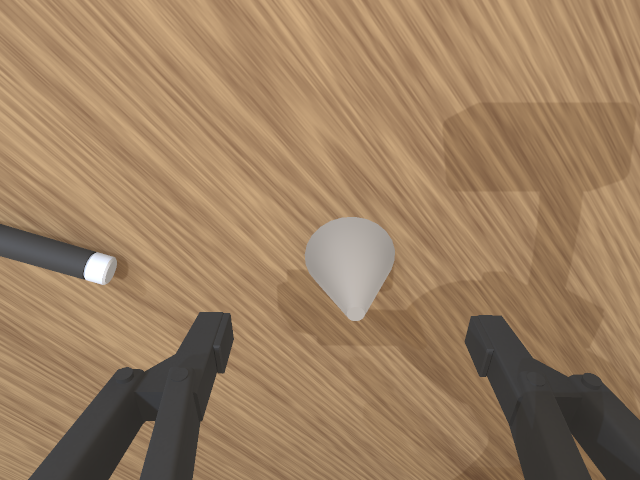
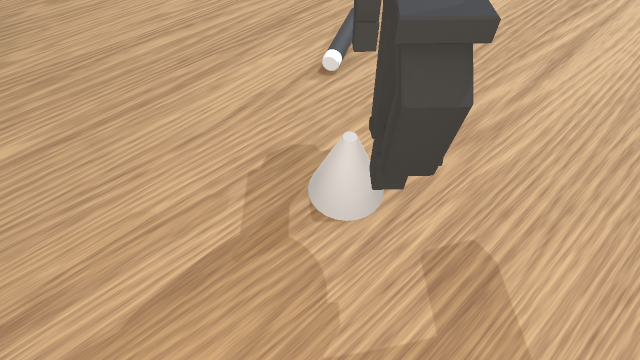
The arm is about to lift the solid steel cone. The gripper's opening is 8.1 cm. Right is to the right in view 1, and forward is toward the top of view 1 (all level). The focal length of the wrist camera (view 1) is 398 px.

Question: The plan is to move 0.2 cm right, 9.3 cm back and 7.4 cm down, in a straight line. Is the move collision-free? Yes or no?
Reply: No

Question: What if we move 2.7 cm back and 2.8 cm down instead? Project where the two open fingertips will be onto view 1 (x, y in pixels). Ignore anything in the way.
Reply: [252, 329] and [435, 331]

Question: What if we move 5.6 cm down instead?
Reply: [256, 244] and [429, 246]

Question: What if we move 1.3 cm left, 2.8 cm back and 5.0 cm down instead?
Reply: [231, 300] and [397, 302]

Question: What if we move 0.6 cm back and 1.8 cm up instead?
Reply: [223, 379] and [481, 383]

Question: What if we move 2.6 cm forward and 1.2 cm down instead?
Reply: [231, 242] and [470, 244]

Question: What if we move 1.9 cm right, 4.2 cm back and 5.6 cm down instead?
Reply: [299, 313] and [455, 315]

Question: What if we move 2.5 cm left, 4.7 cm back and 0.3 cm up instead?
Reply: [181, 420] and [384, 423]
